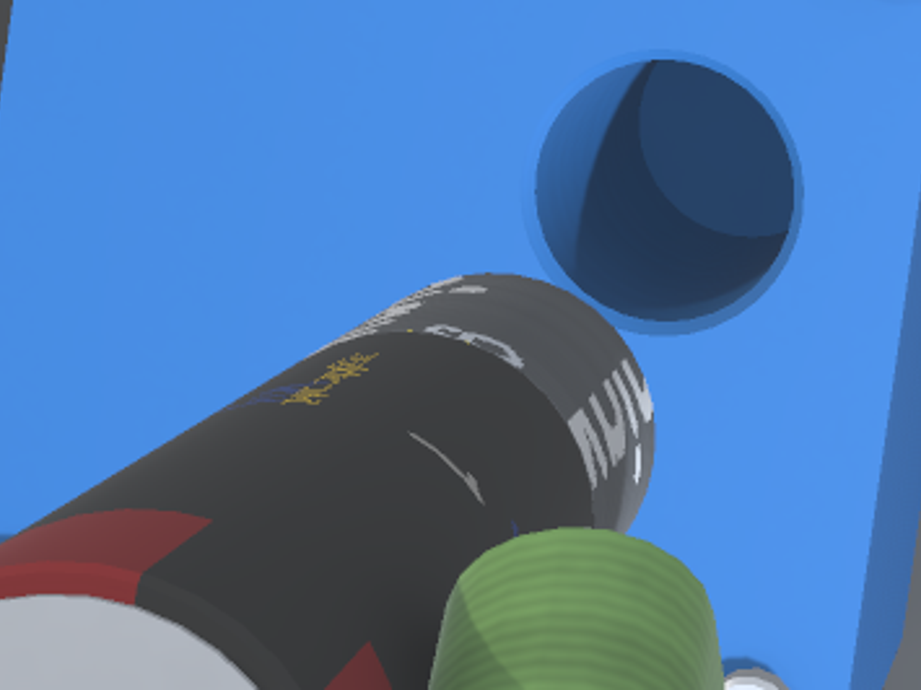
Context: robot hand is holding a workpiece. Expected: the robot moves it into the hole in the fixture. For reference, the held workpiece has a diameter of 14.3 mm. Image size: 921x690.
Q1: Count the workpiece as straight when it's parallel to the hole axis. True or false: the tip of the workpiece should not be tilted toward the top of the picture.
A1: False
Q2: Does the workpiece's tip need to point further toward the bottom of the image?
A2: No
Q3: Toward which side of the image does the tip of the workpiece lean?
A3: Left
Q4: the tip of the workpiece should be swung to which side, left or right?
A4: right
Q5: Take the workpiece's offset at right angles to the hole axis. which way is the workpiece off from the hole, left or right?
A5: right
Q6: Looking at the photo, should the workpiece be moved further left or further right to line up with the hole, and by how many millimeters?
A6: Further left, 2 mm
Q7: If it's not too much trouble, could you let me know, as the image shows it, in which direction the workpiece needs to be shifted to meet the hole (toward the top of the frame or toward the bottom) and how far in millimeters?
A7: Toward the top of the frame, 3 mm
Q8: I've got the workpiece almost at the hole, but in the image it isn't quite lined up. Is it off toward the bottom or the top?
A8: bottom
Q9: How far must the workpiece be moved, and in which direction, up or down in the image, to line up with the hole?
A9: 3 mm up
